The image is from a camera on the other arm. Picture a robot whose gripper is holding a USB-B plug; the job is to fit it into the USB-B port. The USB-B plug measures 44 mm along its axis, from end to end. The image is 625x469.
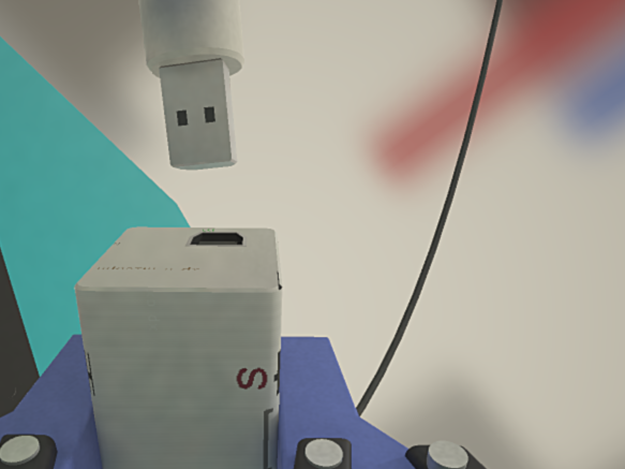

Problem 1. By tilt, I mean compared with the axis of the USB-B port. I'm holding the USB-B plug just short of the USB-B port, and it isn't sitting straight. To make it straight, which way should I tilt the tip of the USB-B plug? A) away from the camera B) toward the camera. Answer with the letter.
A
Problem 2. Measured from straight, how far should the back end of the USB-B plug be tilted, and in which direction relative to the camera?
13°, toward the camera
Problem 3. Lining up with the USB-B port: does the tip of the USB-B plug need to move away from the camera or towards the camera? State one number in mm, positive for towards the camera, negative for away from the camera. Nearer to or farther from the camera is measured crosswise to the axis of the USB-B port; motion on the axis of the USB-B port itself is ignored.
-12.8
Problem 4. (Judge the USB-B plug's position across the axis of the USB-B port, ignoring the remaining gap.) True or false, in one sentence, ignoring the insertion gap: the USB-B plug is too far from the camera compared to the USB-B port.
False, it is not too far from the camera.
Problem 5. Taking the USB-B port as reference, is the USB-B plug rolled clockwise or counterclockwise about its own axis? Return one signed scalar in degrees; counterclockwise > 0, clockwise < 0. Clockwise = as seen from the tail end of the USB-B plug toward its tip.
-6
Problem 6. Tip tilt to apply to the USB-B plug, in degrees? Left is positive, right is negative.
+4°
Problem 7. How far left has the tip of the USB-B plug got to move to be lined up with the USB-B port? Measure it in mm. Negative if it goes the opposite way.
-1.3
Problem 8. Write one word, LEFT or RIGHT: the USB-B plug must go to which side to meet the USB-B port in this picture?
RIGHT
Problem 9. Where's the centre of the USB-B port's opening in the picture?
(217, 238)
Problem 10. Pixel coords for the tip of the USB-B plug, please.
(207, 166)
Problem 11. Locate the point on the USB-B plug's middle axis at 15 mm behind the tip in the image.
(194, 44)
